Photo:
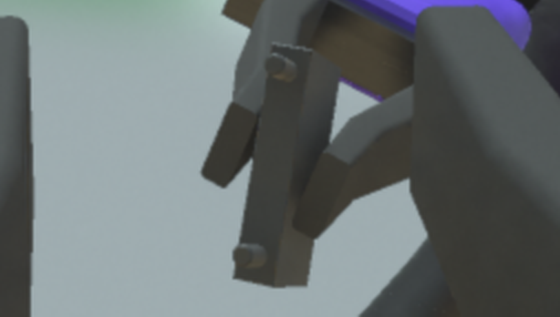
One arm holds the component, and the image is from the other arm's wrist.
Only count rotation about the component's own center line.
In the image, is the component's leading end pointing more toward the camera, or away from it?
toward

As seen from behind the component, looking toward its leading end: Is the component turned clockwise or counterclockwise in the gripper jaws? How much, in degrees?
clockwise, 18 deg

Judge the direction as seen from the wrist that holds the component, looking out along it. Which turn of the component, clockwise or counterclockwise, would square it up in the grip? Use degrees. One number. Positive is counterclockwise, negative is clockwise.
18
